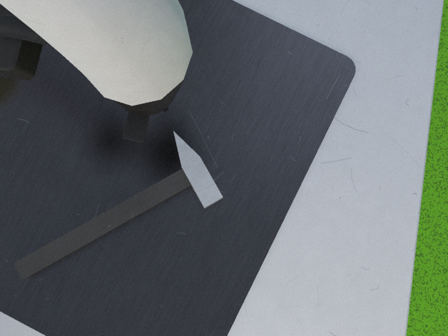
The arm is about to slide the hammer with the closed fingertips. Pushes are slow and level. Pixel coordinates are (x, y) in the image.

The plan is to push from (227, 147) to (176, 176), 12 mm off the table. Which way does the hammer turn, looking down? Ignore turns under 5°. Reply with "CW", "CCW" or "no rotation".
CCW
